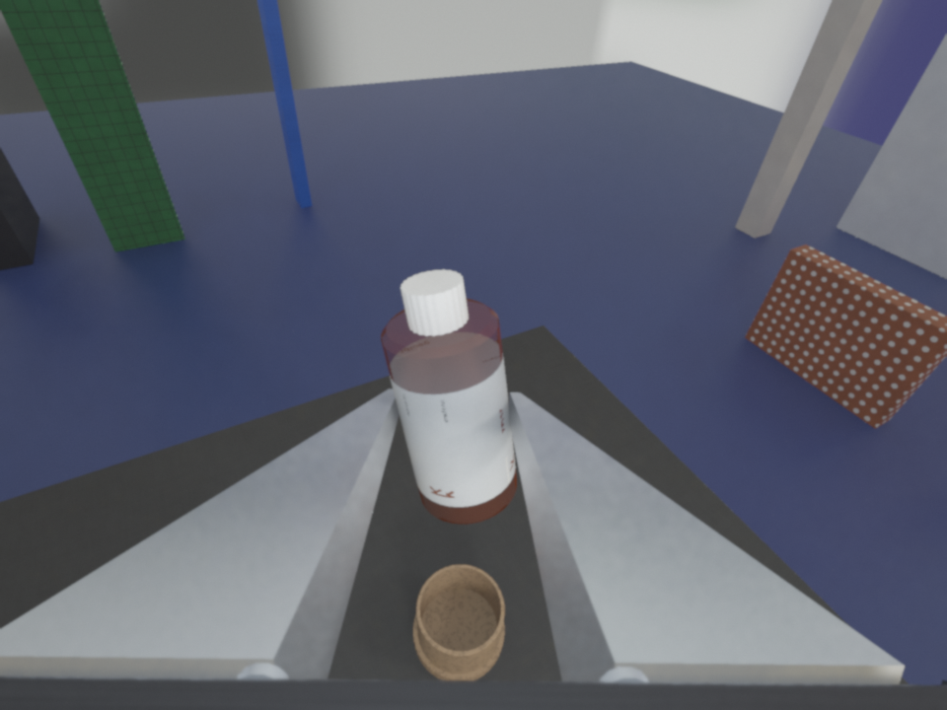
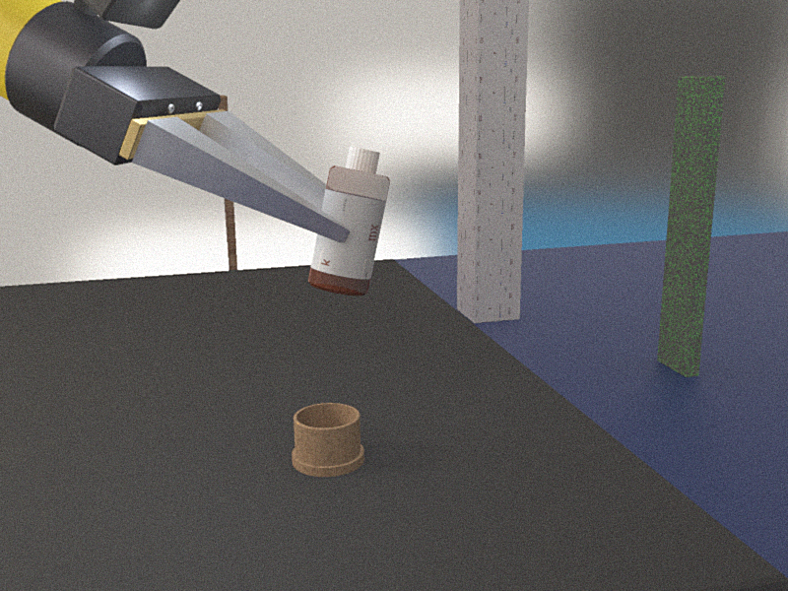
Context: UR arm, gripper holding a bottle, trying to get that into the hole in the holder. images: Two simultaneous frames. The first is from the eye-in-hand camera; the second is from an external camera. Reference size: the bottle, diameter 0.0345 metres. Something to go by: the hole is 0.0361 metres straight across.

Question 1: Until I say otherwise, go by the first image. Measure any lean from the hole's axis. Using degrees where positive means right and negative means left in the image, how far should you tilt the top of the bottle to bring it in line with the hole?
10°

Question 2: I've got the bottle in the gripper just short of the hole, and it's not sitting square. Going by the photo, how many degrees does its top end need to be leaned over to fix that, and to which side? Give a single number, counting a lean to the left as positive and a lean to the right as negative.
-10°

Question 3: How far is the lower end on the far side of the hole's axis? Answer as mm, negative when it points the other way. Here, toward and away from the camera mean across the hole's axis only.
9.1

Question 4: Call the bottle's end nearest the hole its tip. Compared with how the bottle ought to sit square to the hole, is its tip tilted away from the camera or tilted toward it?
Toward it

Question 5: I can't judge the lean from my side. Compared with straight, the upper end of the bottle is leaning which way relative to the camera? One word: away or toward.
away
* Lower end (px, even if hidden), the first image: [469, 488]
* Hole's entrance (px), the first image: [460, 606]
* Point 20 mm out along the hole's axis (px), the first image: [462, 586]
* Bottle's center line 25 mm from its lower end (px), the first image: [459, 435]
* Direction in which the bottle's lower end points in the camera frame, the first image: [0.12, 0.85, 0.52]
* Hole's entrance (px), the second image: [326, 415]
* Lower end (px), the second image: [337, 289]
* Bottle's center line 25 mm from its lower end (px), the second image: [345, 246]
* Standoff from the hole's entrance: 77.9 mm
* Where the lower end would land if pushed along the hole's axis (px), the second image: [341, 417]
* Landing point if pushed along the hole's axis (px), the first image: [461, 586]

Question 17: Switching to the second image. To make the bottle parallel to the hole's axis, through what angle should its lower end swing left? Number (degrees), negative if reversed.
-13

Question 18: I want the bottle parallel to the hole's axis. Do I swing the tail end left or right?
Left
